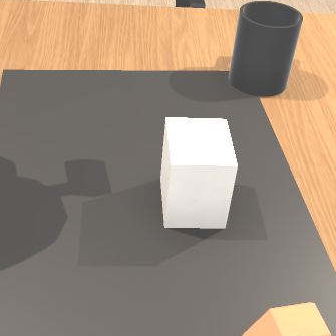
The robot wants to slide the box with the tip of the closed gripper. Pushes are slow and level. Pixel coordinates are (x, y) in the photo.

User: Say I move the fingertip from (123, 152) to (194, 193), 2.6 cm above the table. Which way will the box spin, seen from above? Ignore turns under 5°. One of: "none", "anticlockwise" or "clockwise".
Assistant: anticlockwise

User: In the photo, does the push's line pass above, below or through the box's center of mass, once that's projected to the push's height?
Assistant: Below it

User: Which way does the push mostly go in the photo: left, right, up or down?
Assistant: right
